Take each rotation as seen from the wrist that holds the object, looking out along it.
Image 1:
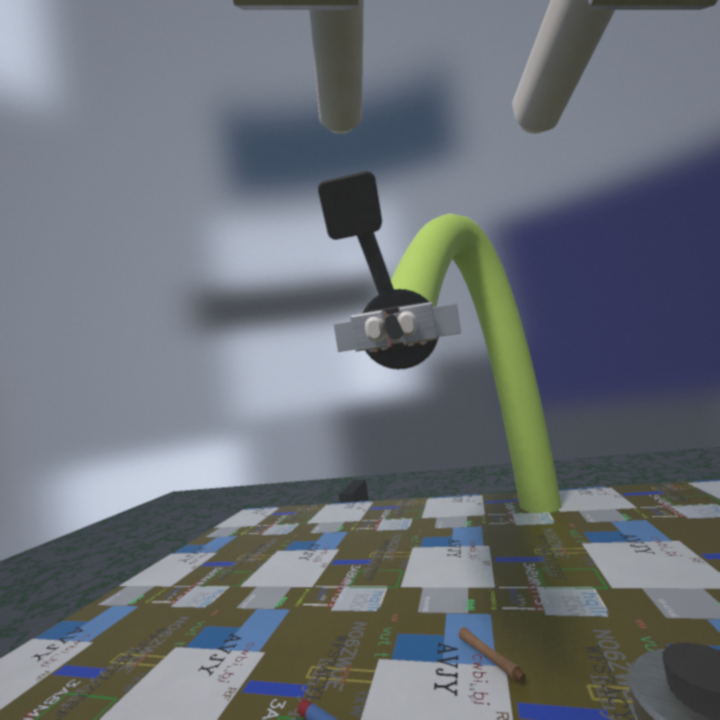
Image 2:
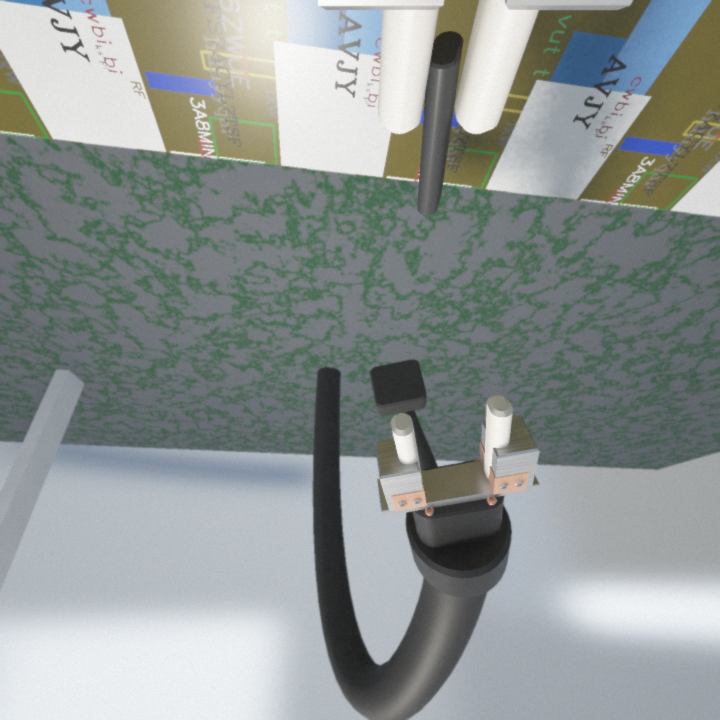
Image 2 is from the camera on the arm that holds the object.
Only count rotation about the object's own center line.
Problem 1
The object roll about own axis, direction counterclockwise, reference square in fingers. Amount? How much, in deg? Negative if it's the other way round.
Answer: -16
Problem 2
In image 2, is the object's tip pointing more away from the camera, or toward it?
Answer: away
